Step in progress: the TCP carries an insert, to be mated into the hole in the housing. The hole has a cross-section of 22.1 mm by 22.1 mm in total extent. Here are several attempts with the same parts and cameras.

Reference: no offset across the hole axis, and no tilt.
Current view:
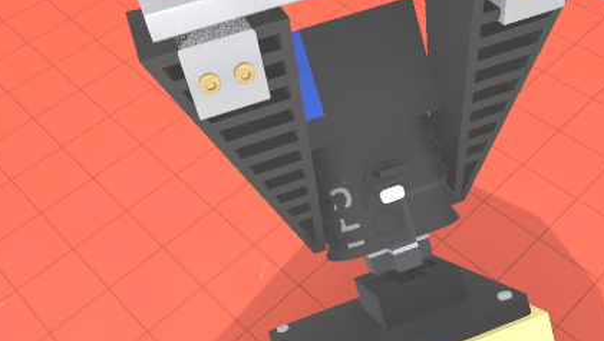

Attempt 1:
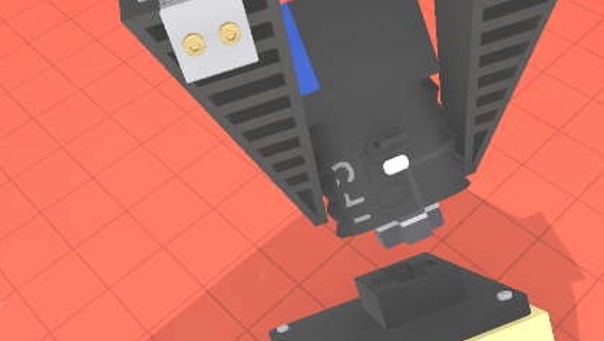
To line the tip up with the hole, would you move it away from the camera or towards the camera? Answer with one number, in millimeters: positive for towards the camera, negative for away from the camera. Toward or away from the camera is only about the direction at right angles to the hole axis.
-2.1
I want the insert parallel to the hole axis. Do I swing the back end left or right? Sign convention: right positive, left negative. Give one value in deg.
4
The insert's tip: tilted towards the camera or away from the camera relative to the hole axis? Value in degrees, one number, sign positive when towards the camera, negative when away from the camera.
-1
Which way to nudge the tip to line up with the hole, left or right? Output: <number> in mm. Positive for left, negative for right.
6.2
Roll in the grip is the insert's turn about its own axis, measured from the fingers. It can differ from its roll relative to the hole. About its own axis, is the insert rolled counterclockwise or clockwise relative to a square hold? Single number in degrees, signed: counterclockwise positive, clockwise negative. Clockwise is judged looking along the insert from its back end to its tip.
0
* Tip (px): [412, 235]
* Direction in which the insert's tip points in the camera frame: [0.37, 0.90, 0.23]

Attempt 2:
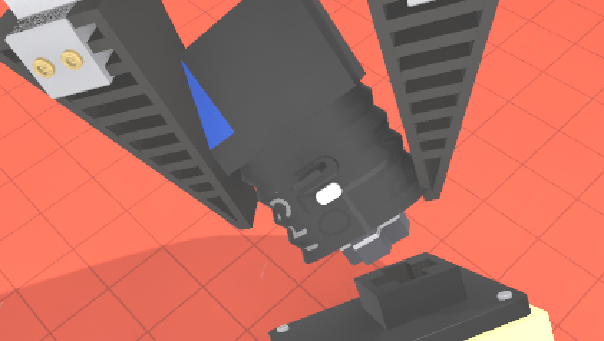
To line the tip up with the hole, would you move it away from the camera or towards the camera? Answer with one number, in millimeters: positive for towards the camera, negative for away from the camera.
-13.1
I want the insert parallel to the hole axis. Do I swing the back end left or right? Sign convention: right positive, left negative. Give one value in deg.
17
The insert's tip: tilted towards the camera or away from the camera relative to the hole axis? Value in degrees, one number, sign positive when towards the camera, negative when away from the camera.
-5
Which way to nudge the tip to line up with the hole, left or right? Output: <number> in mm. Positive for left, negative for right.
-4.0
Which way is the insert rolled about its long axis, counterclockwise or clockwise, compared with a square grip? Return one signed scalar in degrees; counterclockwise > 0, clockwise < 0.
2
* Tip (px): [382, 245]
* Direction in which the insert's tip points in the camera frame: [0.57, 0.78, 0.26]

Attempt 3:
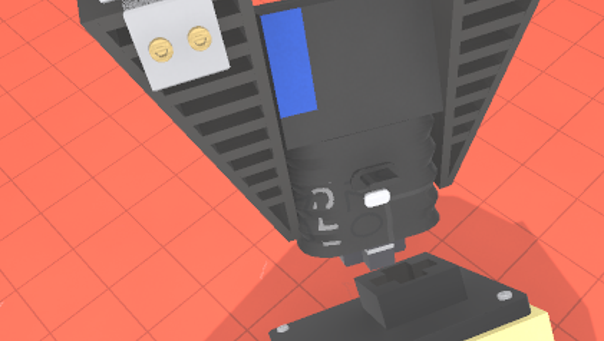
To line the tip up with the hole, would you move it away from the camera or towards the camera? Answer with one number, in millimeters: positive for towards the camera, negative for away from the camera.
-4.8
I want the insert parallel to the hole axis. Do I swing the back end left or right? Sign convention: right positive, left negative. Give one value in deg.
-8
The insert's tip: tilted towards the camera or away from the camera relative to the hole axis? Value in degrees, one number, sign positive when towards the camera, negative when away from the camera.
-17
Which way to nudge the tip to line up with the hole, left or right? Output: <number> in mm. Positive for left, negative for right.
-8.2
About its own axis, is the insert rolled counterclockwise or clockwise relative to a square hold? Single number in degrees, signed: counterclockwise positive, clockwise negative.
-1
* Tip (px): [371, 253]
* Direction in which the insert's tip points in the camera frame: [0.16, 0.84, 0.51]

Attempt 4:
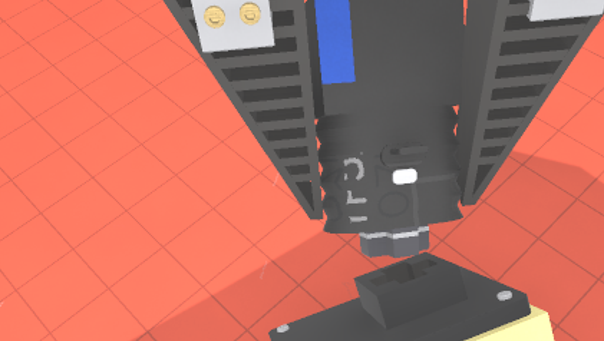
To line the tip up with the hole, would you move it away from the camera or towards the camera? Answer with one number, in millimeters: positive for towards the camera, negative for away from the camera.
-2.4
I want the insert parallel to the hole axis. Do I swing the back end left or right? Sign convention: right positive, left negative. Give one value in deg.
-12
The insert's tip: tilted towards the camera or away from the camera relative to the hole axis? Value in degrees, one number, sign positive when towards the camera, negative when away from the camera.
3
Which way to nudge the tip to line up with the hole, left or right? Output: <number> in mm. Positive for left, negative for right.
-0.7
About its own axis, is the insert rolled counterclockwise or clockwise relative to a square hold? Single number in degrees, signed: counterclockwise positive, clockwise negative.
13
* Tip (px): [395, 251]
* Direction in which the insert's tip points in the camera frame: [0.09, 0.98, 0.20]

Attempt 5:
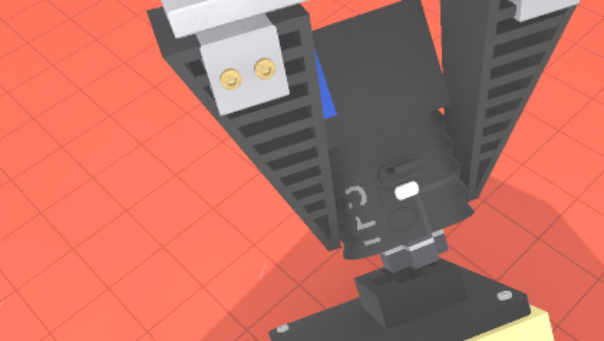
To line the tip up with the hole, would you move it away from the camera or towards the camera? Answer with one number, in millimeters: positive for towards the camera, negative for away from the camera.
1.4
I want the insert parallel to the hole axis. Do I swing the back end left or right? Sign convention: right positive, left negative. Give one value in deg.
2
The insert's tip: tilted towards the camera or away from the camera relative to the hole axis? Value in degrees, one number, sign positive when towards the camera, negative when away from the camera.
1
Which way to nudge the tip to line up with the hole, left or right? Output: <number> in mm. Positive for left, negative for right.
5.4
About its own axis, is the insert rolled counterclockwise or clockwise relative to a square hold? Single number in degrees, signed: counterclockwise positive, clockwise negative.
0
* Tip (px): [416, 260]
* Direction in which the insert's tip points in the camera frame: [0.33, 0.92, 0.20]

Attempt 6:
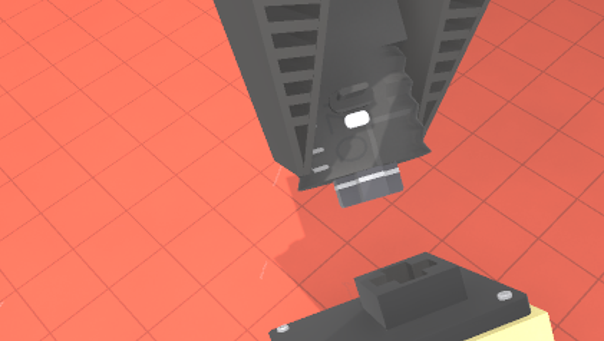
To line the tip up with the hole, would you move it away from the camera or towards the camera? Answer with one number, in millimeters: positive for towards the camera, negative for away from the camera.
4.2
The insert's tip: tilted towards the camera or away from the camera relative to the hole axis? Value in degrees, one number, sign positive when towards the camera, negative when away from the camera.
9
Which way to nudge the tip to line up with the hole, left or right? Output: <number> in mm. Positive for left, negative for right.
-3.1
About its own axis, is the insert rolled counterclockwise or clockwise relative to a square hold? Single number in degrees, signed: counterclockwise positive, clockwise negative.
-28
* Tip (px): [372, 199]
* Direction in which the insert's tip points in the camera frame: [0.28, 0.96, 0.08]

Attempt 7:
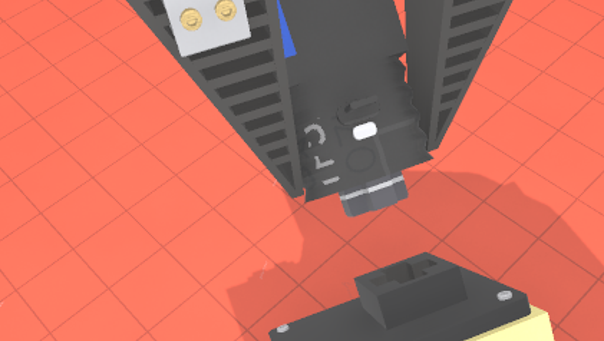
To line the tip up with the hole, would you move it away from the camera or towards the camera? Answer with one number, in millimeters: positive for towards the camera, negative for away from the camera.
7.5
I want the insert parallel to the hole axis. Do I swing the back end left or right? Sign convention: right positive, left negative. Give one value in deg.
2
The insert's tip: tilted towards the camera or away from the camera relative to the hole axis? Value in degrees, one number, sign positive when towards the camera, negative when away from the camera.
5
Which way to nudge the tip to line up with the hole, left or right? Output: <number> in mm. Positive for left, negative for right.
-2.1
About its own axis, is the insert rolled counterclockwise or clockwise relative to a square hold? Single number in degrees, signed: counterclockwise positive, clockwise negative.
0
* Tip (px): [377, 207]
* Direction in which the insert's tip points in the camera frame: [0.32, 0.94, 0.14]
